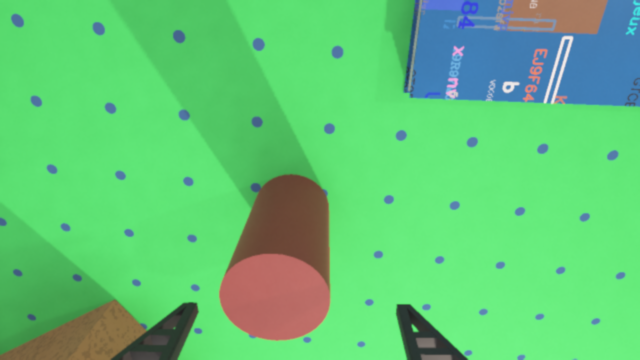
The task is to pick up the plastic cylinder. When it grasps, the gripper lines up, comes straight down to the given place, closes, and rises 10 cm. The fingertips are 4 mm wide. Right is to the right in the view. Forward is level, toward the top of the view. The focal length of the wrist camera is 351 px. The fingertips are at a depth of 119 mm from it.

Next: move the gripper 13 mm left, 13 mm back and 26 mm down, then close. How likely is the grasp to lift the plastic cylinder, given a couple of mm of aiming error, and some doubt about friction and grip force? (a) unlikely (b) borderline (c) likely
c

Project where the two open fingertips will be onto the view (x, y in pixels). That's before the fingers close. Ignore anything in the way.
(193, 286) and (352, 287)

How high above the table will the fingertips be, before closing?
74 mm
